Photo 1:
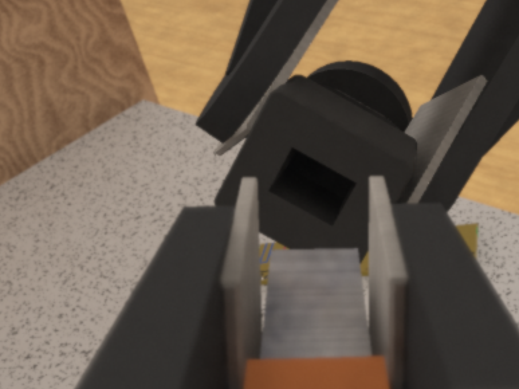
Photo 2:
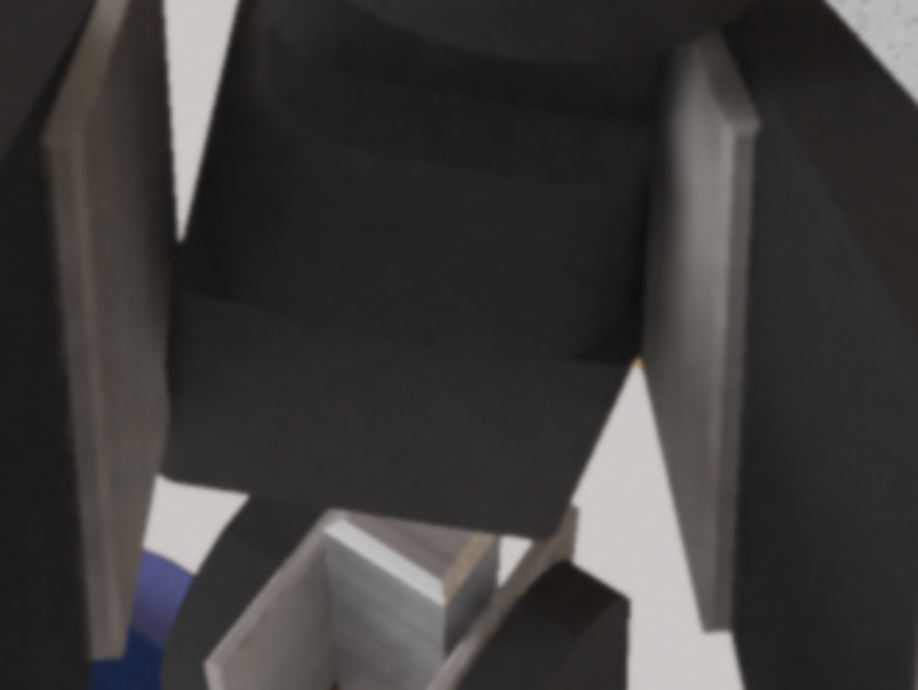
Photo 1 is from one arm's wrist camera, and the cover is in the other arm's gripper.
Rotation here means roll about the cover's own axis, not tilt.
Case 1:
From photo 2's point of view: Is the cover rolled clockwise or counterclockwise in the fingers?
Clockwise

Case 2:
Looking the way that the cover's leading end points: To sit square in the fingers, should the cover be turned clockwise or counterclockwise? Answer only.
Counterclockwise
